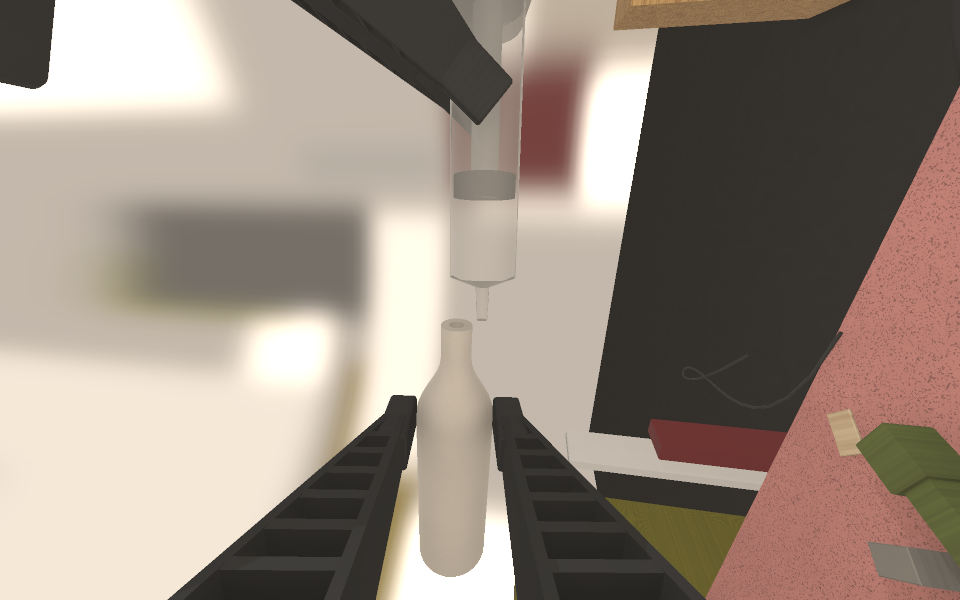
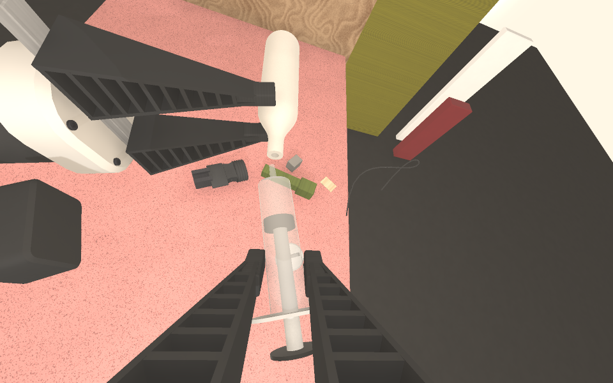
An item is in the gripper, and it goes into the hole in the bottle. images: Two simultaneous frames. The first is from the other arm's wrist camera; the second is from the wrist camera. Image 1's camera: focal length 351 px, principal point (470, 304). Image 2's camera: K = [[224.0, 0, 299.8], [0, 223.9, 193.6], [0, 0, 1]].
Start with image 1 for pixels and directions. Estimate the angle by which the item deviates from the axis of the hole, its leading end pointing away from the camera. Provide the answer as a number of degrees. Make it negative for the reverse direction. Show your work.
If it were straight, the item would be seen about 66° from end-on
It's seen about 76° from end-on
Its back end leans 76 - 66 = 10° away from the camera, so its leading end points towards the camera
Answer: -10
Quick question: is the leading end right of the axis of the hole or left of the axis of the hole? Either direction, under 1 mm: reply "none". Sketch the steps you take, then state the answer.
Leading end at (481, 319), hole at (456, 324)
Gap along the axis ≈ 2.7 mm
Pushed straight in, it lands at (481, 328)
Its miss has a component of 24.6 px right
Scale that way ≈ 3.26 px/mm
Offset = 24.6 / 3.26 = 7.5 mm
Answer: right
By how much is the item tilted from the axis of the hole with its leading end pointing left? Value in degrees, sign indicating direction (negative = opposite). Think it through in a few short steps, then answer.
Leading end at (481, 319)
50 mm back along its center line: (485, 142)
If it were straight, that would be at (491, 137)
The difference has a component of 4.6 px left
At about 3.82 px/mm, that's 4.6 / 3.82 = 1.2 mm
Its back end leans asin(1.2 / 50) = 1° that way, so its leading end points right
Answer: -1
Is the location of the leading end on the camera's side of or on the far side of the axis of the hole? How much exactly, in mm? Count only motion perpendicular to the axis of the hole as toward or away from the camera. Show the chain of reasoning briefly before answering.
Image 1: leading end at (481, 319), hole at (456, 324)
Image 2: leading end at (271, 165), hole at (274, 155)
Let g be the gap along the axis, d the offset away from image 1's camera, and s the offset to the right in image 1
s ≈ 7.6 mm
In image 1 it looks 1.7 mm out along the axis: 0.91 g + 0.42 d - 0.02 s = 1.7
In image 2 it looks -1.5 mm across the axis (right is positive): 1.0 d + 0.02 s = -1.5
Solving: g = 2.8 mm, d = -1.7 mm
Answer: 1.7 mm to the camera's side
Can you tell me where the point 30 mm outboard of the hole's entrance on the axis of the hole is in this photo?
(459, 226)
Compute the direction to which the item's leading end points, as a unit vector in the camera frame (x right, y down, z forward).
[-0.01, 0.98, 0.20]
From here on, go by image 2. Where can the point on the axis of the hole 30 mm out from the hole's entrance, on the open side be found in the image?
(271, 201)
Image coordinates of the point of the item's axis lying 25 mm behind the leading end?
(276, 202)
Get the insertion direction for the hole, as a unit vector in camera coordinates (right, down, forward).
[0.01, -0.92, 0.40]
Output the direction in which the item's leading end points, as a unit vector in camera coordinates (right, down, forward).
[-0.16, -0.90, 0.40]
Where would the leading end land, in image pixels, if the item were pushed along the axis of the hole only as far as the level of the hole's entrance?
(272, 161)
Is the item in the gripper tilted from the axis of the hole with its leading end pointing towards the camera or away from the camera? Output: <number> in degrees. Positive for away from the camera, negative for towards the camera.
2
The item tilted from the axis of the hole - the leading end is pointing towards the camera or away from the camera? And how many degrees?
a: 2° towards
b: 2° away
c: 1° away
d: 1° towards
b
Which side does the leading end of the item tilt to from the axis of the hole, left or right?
left
